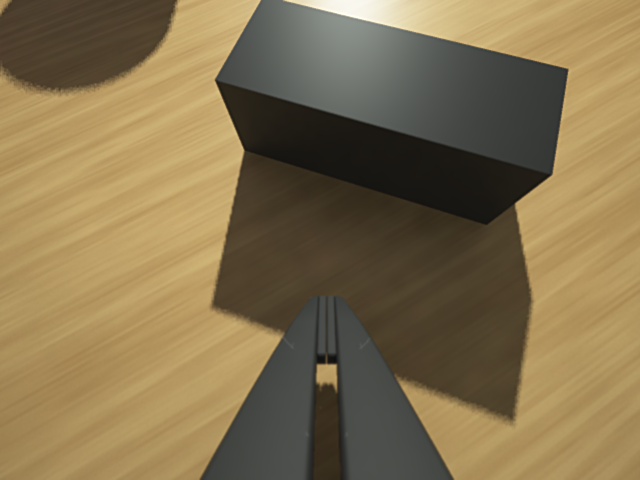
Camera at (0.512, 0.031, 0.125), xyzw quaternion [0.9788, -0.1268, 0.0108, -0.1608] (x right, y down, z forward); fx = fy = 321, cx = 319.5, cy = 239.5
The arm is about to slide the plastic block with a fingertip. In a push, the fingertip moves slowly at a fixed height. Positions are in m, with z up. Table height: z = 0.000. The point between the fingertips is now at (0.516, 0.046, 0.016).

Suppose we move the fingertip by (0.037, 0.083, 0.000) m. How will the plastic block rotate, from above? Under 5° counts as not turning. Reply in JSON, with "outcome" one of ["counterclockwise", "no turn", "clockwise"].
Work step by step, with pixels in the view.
The push goes from (326, 300) to (360, 86).
In the view, it goes mostly up.
The center of mass is at (380, 116). Projected to the push's height, it's at (378, 123).
The push's line passes left of the center of mass.
Pushing up, left of the center of mass, turns it clockwise.
Answer: {"outcome": "clockwise"}

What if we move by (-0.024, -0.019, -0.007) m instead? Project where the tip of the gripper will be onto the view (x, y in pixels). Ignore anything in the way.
(271, 375)
